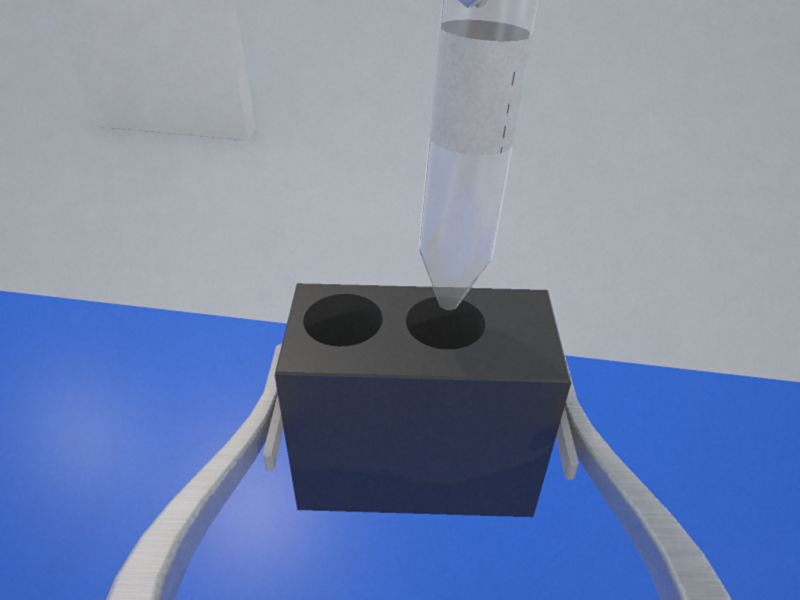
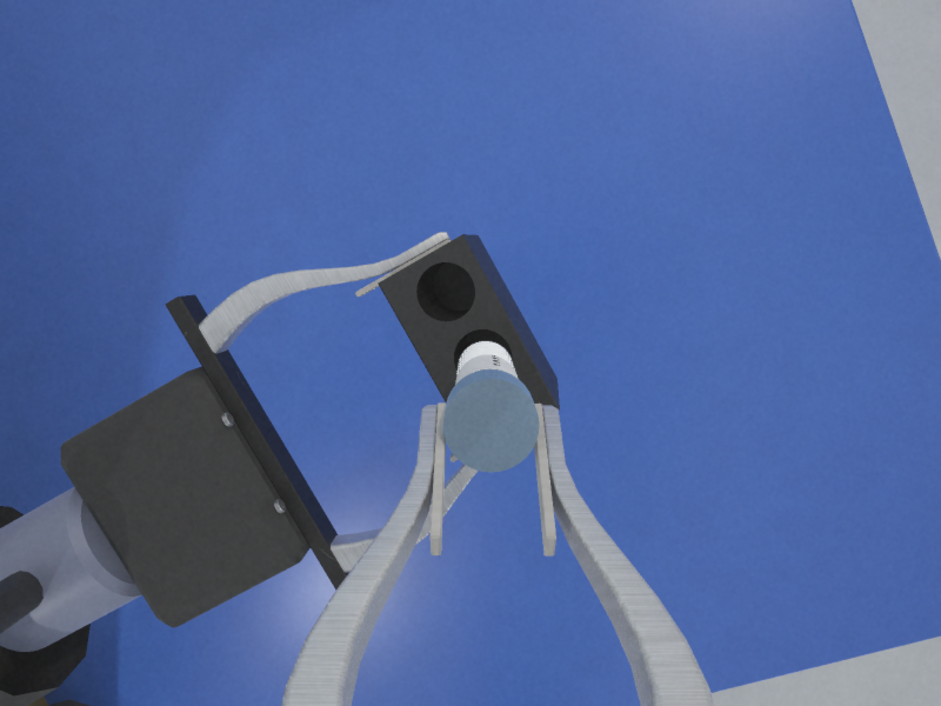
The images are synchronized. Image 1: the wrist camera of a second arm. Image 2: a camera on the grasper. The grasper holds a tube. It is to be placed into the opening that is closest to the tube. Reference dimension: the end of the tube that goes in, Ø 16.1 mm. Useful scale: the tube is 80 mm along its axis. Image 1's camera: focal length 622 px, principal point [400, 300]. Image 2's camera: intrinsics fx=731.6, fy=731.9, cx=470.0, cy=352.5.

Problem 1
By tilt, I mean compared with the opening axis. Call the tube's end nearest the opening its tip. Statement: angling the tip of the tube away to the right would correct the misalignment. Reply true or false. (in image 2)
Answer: true
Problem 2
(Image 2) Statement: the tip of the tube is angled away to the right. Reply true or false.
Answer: false
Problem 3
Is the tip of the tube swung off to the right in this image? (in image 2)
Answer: No.
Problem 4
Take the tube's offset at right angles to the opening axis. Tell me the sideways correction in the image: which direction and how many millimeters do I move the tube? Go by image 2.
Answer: Left, 0.9 mm
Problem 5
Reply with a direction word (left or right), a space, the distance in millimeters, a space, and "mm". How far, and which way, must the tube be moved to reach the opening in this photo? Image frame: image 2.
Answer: left 0.9 mm
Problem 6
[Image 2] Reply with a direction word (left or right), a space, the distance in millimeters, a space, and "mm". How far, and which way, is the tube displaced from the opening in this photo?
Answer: right 0.9 mm
